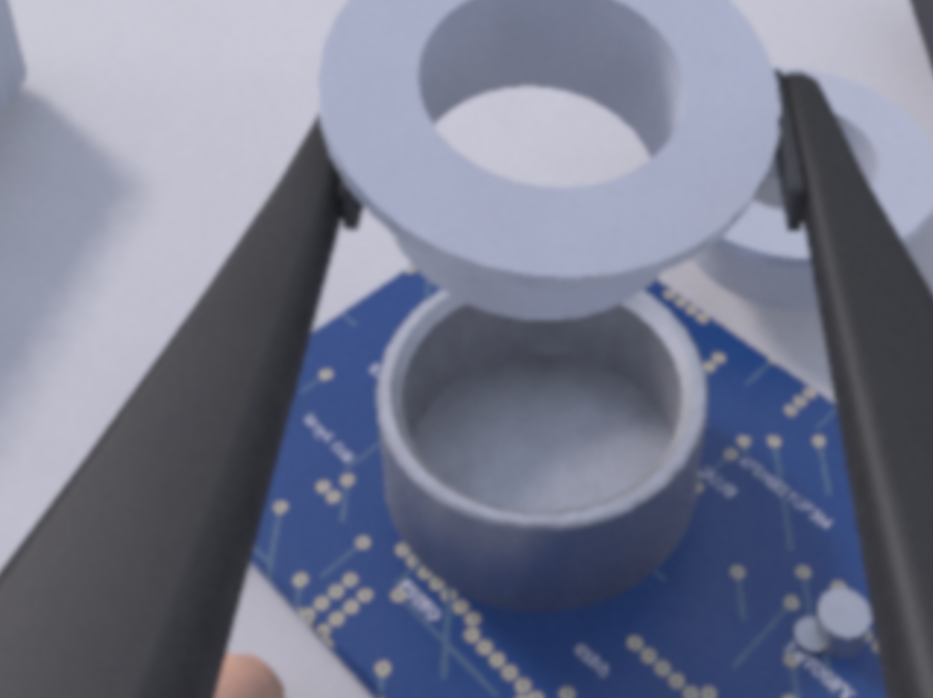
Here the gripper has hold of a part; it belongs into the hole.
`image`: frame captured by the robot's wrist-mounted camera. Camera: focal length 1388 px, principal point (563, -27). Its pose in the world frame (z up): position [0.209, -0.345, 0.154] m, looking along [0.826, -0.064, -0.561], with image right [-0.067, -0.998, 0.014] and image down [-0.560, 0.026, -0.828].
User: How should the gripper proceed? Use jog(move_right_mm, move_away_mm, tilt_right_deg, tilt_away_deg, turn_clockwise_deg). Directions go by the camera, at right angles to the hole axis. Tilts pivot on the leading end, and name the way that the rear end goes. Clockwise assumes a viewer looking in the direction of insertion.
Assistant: jog(0.8, 7.4, -5, 11, 0)
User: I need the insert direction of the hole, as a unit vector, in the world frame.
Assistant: [0.00, 0.00, -1.00]
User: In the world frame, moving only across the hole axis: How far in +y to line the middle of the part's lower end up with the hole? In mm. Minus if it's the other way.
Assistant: -1.2
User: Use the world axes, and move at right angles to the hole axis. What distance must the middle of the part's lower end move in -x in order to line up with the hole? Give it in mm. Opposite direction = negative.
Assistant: -7.3
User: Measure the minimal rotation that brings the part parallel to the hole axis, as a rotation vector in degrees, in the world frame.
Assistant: [-4, 11, 0]
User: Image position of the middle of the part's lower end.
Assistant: (536, 181)
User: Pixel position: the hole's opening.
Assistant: (542, 381)
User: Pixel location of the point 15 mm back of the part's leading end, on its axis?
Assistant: (551, 84)
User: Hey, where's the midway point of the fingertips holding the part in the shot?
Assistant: (576, 88)
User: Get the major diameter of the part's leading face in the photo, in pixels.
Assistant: 313 px
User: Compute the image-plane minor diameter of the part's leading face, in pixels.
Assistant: 255 px
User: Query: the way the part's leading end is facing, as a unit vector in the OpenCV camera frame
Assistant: [-0.10, 0.70, 0.70]
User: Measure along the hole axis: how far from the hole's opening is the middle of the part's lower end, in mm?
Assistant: 39.2 mm
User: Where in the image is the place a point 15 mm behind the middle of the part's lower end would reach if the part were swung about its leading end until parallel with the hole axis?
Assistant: (537, 63)
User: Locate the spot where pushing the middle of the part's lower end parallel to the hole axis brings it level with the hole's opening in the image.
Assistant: (535, 432)
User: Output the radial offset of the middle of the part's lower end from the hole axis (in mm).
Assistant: 7.4 mm
